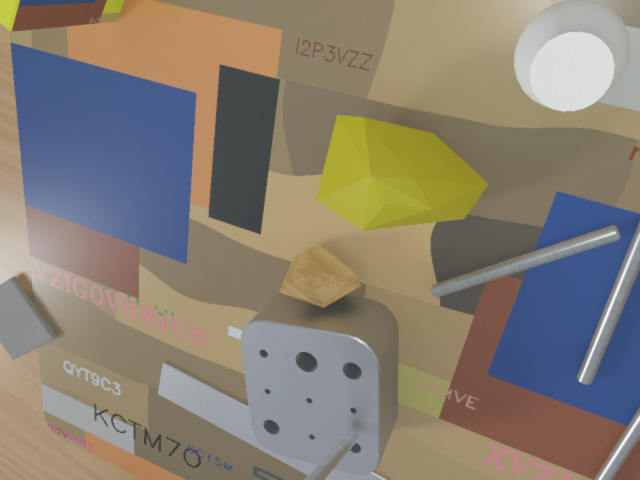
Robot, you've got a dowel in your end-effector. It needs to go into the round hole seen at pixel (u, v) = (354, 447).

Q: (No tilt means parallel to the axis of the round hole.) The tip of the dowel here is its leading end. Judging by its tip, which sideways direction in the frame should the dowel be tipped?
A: Left

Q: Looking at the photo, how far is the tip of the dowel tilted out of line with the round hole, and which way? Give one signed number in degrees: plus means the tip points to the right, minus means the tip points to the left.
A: 10°

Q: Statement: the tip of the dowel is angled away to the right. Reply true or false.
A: true

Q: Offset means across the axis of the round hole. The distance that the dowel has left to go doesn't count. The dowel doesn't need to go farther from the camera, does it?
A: Yes, it does.

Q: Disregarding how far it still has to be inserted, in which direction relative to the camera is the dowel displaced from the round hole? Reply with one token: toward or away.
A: toward

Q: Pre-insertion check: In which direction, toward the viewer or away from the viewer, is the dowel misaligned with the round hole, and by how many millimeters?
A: Toward the viewer, 6.7 mm

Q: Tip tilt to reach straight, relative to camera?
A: 9° toward the camera.
